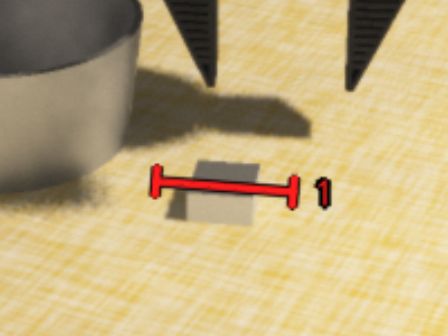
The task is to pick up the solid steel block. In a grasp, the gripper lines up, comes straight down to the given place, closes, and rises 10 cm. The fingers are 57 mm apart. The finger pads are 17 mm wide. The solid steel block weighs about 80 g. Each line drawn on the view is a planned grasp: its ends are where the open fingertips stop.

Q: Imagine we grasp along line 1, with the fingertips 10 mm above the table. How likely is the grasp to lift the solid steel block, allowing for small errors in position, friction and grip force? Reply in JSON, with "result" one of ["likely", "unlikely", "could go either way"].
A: {"result": "likely"}
